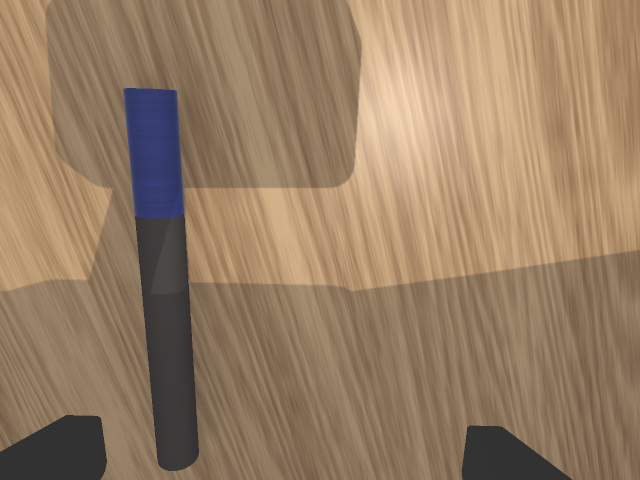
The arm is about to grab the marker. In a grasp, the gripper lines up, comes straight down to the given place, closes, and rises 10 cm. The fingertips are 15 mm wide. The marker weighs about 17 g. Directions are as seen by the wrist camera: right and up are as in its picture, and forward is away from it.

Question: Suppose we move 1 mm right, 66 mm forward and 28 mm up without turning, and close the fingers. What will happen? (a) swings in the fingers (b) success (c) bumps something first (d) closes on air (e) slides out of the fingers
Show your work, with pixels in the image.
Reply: Open fingertips: [190, 287] and [408, 292]
Their height above the table: 1 mm
Way in: a finger hits the marker at [164, 287].
Answer: c

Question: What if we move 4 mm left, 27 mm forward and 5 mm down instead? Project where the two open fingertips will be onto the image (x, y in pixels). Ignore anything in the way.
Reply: [137, 415] and [420, 422]

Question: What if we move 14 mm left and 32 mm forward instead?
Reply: [107, 391] and [381, 398]

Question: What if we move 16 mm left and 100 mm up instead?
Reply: [32, 2] and [392, 8]

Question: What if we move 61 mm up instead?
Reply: [104, 174] and [464, 181]

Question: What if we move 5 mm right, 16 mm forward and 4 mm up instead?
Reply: [151, 399] and [462, 406]
